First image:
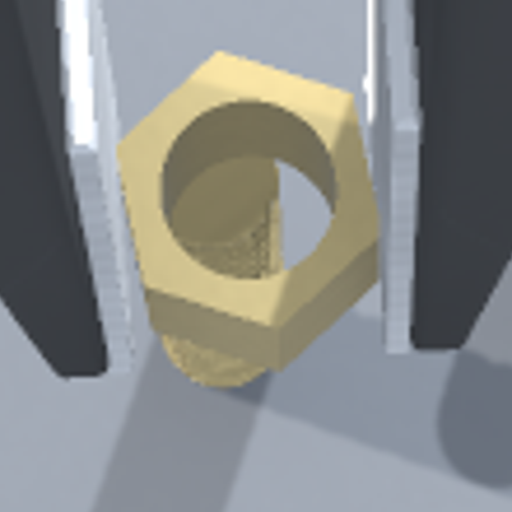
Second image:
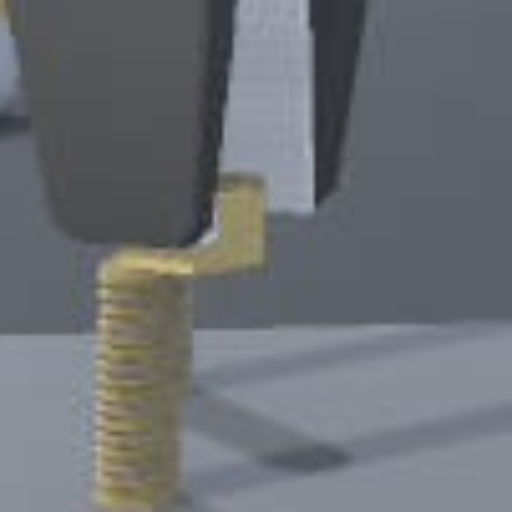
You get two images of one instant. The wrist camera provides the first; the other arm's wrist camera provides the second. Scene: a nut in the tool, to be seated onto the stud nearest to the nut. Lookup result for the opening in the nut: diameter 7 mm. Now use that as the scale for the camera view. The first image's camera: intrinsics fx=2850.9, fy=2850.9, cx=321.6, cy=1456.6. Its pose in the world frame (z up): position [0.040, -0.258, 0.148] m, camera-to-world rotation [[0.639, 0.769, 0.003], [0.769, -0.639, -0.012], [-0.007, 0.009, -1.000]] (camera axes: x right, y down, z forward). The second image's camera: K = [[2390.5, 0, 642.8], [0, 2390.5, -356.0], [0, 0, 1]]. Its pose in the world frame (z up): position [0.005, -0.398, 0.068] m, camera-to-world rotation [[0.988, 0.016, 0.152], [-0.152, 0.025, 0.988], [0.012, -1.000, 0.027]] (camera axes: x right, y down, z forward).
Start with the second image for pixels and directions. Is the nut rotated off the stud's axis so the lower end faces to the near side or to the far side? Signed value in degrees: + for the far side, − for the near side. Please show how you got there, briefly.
Lower end at (190, 259)
10 mm back along its center line: (195, 112)
If it were straight, that would be at (193, 112)
The difference has a component of 0.1 px to the near side
At about 2.45 px/mm, that's 0.1 / 2.45 = 0.0 mm
Its upper end leans asin(0.0 / 10) = 0° that way
=> 0
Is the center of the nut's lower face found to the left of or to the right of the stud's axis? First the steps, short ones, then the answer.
Lower end at (190, 259), stud at (141, 262)
Gap along the axis ≈ 0.2 mm
Pushed straight on, it lands at (190, 262)
Its miss has a component of 48.9 px right
Scale that way ≈ 14.91 px/mm
Offset = 48.9 / 14.91 = 3.3 mm
=> Right
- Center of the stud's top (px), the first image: (206, 177)
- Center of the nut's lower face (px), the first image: (251, 242)
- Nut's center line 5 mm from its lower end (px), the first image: (248, 190)
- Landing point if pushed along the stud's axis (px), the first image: (251, 244)
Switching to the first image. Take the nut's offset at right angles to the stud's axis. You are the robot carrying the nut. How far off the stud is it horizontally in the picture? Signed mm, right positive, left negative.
+1.6 mm
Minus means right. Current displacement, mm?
-1.6 mm
